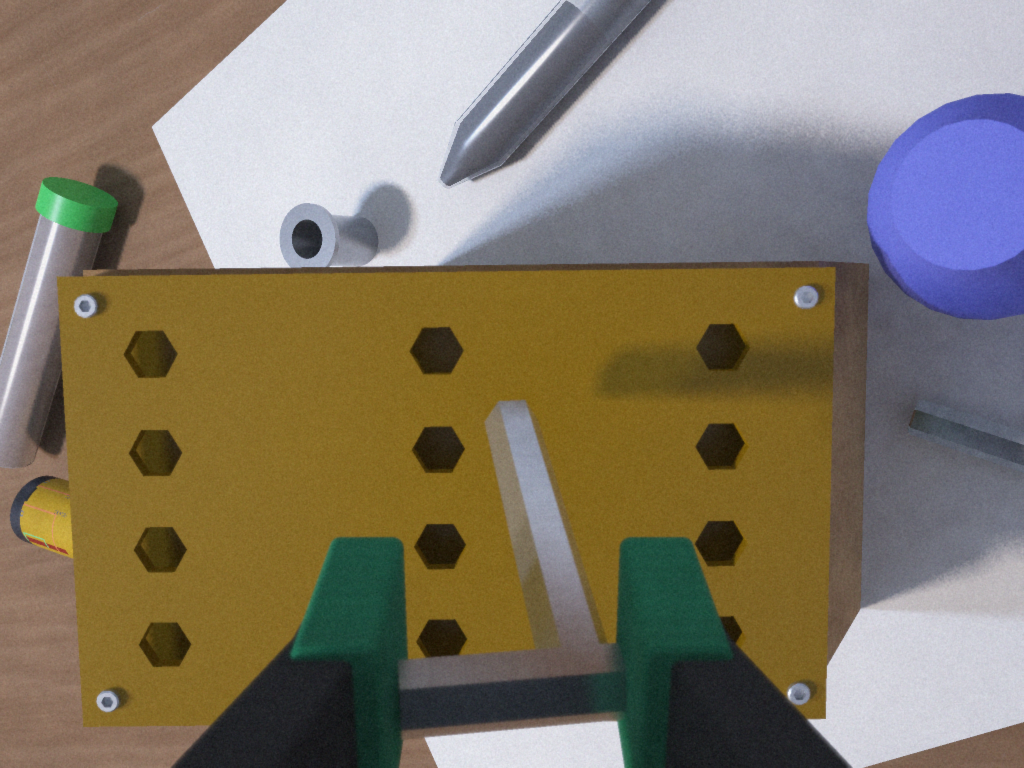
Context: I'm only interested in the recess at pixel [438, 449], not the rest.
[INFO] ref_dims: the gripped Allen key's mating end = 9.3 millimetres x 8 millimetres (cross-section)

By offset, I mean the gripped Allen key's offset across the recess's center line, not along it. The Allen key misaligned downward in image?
No

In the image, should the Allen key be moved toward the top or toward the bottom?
Bottom

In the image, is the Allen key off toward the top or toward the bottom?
Top

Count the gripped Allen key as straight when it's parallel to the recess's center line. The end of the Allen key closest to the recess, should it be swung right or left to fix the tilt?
It should be swung right.

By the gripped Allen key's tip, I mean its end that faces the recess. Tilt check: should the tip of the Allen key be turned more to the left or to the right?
right

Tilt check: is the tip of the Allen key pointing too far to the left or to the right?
left

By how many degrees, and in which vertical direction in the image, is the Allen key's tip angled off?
23° up

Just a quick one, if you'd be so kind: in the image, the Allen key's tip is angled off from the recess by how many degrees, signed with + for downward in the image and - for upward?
-23°

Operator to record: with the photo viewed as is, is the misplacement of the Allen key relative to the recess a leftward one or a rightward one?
Rightward

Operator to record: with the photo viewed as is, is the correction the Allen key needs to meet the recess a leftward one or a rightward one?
Leftward
